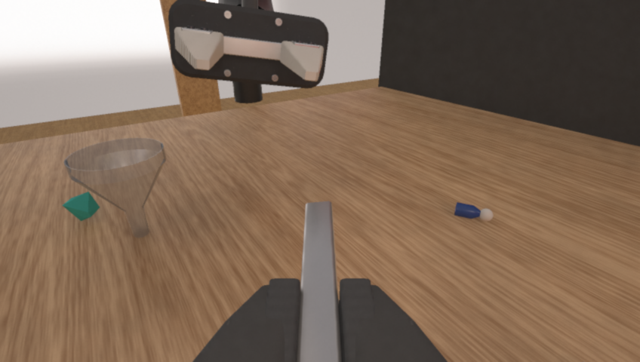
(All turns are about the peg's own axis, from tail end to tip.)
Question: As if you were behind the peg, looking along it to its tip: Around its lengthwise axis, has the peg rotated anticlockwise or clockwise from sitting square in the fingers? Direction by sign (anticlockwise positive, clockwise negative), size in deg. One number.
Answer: 6
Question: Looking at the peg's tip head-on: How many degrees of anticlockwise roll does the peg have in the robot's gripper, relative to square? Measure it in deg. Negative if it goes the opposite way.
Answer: -6
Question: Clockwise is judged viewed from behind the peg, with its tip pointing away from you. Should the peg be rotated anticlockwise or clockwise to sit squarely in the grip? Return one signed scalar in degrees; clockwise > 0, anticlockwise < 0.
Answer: 6
